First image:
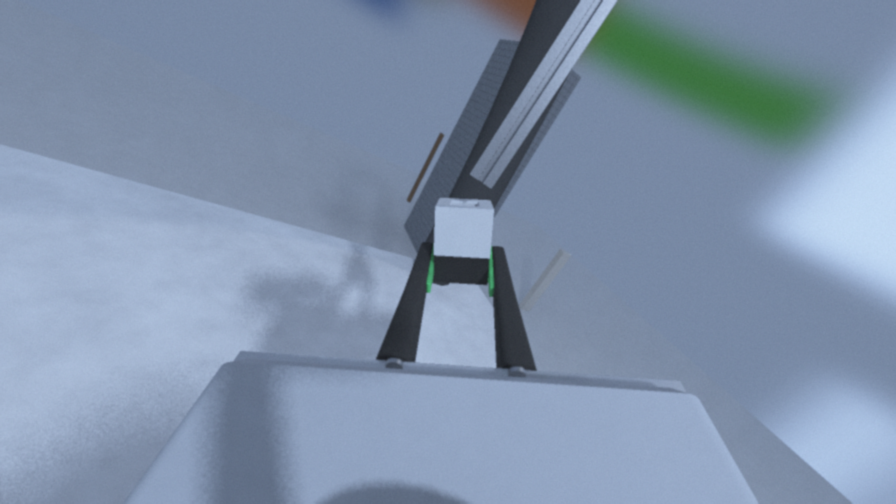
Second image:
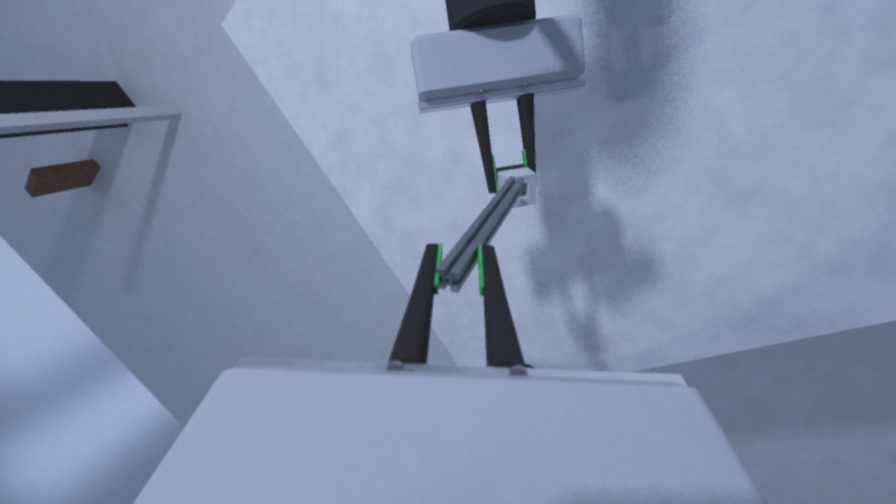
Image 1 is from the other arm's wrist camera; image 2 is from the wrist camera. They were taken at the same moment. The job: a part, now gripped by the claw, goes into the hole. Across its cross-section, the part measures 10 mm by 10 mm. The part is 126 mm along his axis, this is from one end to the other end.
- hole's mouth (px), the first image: (464, 203)
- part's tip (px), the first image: (481, 181)
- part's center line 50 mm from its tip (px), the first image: (558, 63)
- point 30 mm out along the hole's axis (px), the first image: (469, 131)
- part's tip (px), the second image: (516, 183)
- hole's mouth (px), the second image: (520, 191)
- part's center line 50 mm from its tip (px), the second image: (497, 211)
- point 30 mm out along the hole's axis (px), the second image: (534, 204)
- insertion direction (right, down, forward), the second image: [-0.12, -0.45, 0.88]
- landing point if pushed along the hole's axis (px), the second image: (512, 179)
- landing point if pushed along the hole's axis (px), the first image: (479, 208)
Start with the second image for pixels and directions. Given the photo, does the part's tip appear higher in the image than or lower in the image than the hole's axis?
higher
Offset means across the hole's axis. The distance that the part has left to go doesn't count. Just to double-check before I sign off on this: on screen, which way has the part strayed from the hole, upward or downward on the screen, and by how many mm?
Upward, 9 mm
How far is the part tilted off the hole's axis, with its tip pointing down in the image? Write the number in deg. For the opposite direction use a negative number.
-4
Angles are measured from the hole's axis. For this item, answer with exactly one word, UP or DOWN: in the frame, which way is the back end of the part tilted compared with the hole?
DOWN
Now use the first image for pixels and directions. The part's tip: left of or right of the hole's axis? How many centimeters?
right, 0.6 cm
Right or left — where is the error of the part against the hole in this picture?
Right
